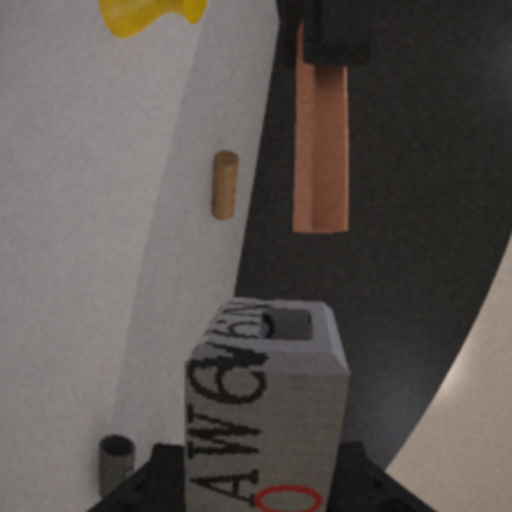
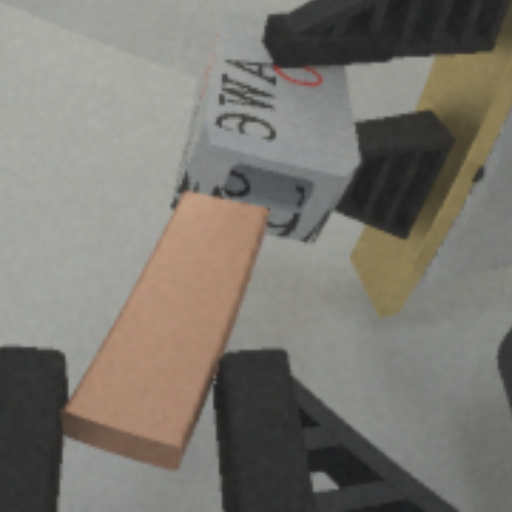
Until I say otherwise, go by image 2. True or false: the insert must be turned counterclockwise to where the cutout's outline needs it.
False
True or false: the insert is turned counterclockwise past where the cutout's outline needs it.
True
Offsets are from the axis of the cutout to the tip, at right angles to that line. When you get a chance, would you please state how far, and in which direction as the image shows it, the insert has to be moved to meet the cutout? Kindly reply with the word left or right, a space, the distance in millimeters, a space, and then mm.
right 6 mm
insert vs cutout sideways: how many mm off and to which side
6 mm, left
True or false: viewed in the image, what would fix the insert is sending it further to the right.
True
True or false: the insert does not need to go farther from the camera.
False
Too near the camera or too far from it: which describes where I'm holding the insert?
Too near the camera.
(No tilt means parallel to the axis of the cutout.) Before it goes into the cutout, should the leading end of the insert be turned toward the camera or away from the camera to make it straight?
toward
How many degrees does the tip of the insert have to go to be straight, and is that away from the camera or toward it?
2°, toward the camera
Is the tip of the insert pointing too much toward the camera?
No
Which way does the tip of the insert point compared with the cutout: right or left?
Right
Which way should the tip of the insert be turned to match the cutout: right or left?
Left
